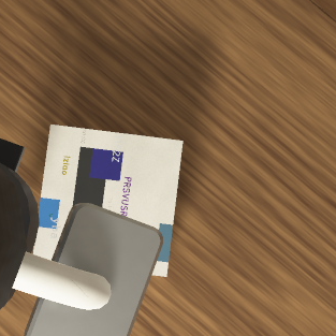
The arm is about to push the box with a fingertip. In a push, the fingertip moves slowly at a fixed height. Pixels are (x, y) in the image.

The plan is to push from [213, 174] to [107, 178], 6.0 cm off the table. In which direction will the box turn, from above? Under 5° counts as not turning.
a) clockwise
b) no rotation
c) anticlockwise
c
